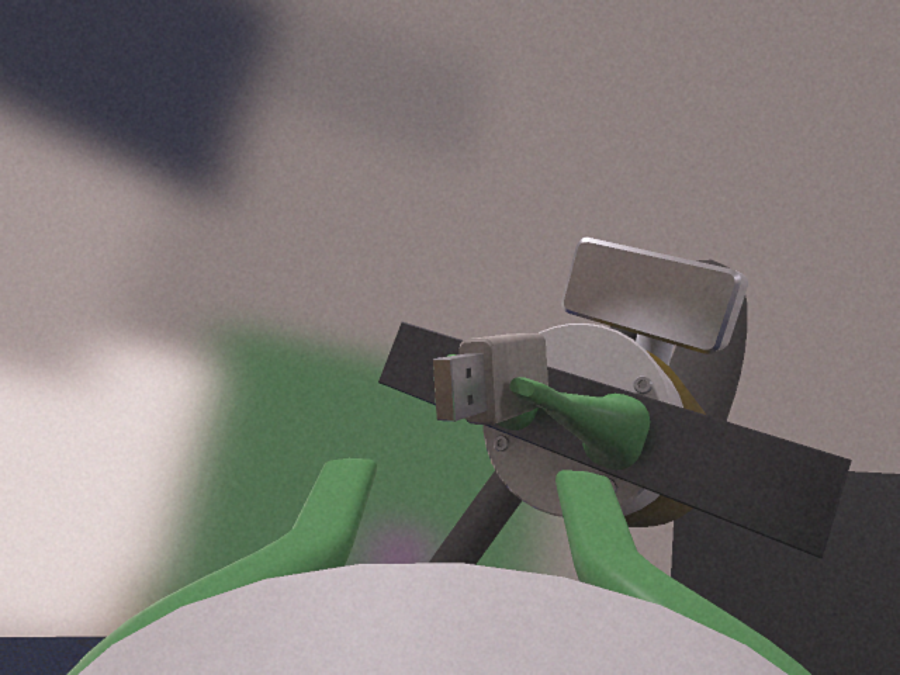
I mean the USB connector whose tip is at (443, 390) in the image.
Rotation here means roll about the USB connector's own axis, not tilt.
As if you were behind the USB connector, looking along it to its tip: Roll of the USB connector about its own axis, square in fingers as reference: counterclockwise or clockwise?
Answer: Clockwise
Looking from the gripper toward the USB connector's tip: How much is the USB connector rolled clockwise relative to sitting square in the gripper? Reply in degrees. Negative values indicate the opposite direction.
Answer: 16
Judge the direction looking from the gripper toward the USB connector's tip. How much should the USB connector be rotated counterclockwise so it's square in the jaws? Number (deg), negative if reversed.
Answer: 16
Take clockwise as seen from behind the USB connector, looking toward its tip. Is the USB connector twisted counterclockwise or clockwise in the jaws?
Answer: Clockwise
